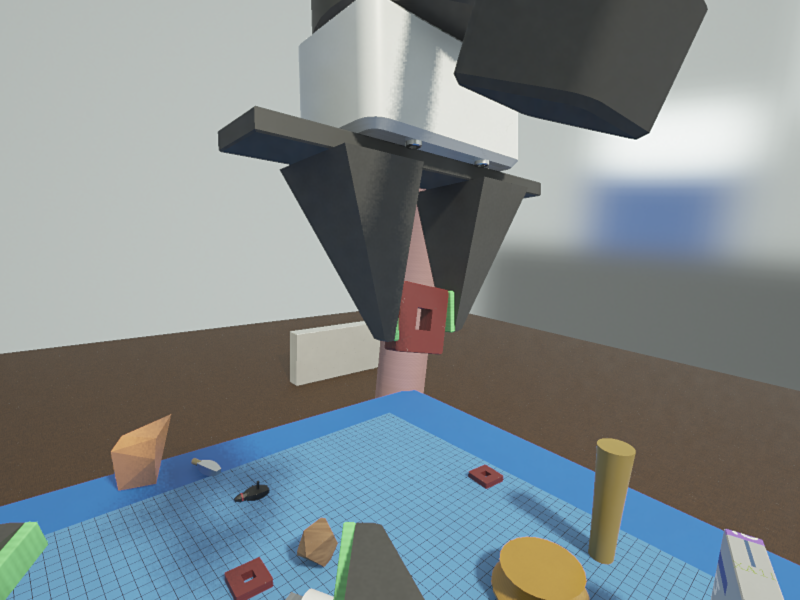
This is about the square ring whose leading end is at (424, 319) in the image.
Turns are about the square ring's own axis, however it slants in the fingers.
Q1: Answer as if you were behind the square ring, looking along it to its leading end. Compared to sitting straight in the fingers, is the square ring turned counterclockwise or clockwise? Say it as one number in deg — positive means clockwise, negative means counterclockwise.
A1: -10.3
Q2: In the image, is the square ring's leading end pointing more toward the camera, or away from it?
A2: Toward
